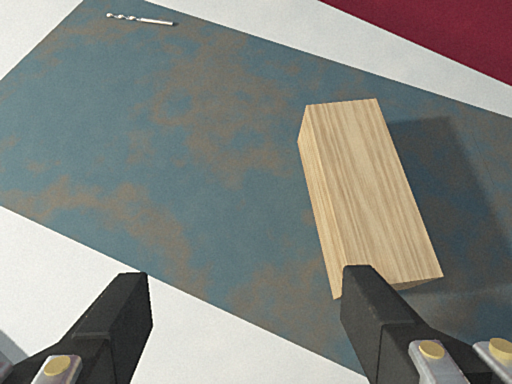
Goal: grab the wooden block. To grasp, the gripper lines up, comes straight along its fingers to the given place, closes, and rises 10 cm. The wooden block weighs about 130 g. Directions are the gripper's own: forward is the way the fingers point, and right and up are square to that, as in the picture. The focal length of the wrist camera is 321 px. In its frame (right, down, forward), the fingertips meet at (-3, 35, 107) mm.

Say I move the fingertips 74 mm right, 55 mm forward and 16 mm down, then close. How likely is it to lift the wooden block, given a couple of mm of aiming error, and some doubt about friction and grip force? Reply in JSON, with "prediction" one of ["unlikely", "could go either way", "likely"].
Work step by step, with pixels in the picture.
Open fingertips: (328, 260) and (448, 256)
Their height above the table: 40 mm
Way in: clear.
The fingers overlap it by 9 mm from their tips.
Width at the pads: 47 mm
Once gripped, the pads press on it head-on.
Weight: about 130 g
Center of mass: (355, 195)
The pads can hold that.
Answer: {"prediction": "likely"}

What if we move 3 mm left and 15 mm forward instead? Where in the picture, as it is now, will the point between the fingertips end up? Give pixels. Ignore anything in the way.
(237, 274)

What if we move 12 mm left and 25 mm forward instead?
(216, 262)

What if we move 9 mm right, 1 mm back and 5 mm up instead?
(275, 283)

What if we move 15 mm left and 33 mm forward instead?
(210, 254)
